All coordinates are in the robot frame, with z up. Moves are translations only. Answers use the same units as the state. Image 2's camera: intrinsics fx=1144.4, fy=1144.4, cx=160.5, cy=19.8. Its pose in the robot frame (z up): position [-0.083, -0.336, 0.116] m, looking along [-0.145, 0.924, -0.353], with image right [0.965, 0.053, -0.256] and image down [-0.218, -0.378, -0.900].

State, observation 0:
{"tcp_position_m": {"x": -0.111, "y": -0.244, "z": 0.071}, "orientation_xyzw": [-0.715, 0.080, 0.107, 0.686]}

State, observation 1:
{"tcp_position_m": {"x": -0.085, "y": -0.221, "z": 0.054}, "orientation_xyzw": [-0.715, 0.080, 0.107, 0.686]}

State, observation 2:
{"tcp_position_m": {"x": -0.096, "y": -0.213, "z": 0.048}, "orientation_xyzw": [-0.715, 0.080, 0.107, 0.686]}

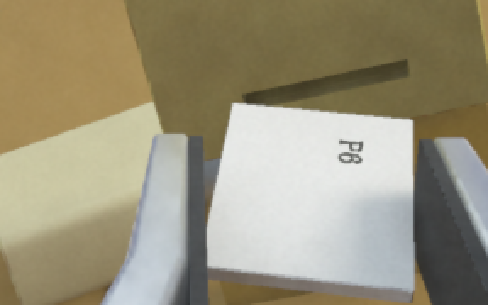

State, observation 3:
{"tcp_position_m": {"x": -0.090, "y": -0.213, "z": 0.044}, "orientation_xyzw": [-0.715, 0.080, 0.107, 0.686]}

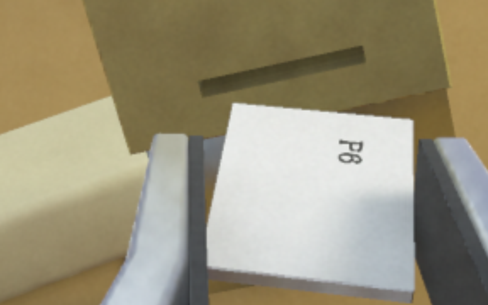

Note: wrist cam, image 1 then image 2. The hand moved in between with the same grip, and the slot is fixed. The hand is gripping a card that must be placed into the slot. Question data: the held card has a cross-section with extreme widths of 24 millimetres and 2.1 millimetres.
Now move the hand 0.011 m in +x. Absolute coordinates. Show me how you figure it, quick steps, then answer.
Now at {"x": -0.090, "y": -0.213, "z": 0.044}
Move by {"x": 0.011, "y": 0.000, "z": 0.000}
x: -0.090 + 0.011 = -0.079
y: -0.213 + 0.000 = -0.213
z: 0.044 + 0.000 = 0.044
So: {"x": -0.079, "y": -0.213, "z": 0.044}
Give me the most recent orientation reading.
[-0.715, 0.080, 0.107, 0.686]
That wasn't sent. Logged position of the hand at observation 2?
{"x": -0.096, "y": -0.213, "z": 0.048}
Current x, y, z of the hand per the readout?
{"x": -0.090, "y": -0.213, "z": 0.044}
